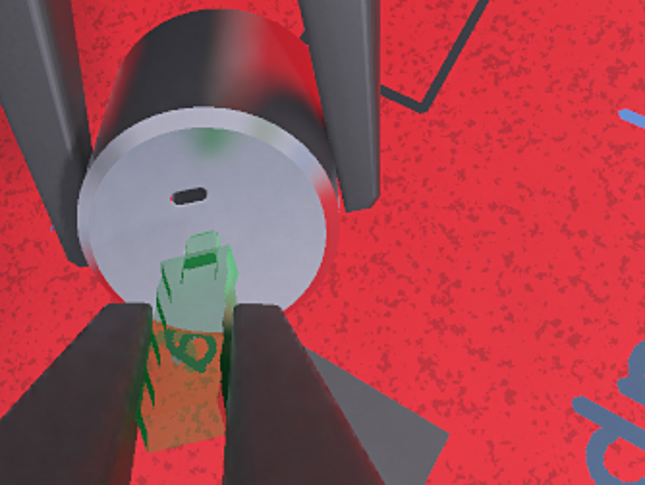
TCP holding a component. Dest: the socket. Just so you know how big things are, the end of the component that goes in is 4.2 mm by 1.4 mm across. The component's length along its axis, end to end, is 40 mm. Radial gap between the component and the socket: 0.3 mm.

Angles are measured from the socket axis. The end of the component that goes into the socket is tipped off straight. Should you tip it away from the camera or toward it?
toward
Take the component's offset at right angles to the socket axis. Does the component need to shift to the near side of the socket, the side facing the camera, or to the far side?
far
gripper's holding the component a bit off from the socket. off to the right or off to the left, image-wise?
to the right
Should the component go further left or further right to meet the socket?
left
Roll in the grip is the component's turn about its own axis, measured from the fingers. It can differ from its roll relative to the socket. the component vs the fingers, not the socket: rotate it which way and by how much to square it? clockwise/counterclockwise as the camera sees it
clockwise, 15°
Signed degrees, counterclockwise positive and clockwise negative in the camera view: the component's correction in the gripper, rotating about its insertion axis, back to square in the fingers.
-15°
